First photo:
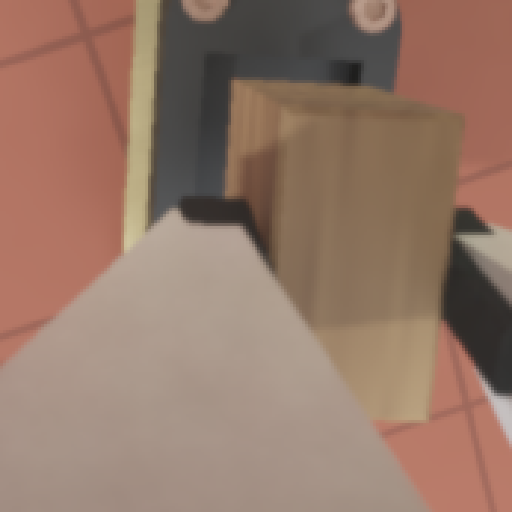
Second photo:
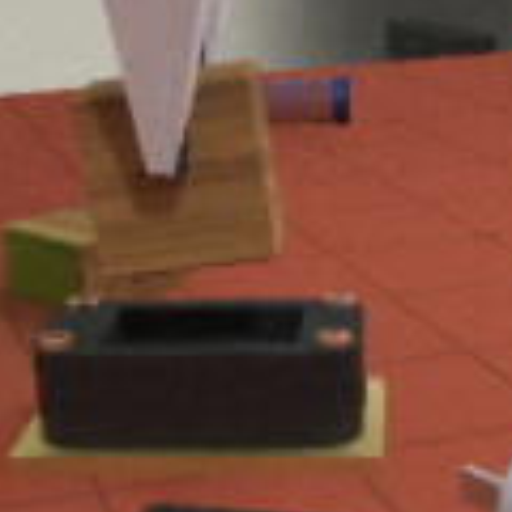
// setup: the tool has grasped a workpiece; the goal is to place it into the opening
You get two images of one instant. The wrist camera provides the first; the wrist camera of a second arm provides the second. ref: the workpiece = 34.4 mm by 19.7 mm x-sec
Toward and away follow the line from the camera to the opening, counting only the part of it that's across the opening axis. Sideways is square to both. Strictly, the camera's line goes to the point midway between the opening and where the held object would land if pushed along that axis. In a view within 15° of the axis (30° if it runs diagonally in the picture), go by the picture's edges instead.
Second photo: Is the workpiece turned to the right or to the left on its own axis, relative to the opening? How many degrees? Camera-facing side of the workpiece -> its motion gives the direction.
0 degrees

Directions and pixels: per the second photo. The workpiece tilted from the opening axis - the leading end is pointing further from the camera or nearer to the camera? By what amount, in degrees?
Nearer, 1 degree

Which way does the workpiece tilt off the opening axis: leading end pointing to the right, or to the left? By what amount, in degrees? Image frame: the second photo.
Right, 7 degrees

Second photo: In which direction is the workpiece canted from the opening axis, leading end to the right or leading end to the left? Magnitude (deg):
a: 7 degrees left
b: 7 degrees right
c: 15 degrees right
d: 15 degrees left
b
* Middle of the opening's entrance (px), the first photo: (272,179)
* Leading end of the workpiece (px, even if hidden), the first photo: (291,202)
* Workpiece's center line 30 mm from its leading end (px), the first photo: (344,256)
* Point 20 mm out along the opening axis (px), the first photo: (297,221)
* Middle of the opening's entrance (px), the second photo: (205,324)
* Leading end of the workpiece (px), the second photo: (196,256)
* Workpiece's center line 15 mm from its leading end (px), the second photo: (183,184)
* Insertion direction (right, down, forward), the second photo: [0.04, 0.95, 0.32]
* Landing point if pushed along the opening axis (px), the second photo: (200,324)
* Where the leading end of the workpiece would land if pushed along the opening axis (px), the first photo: (273,173)
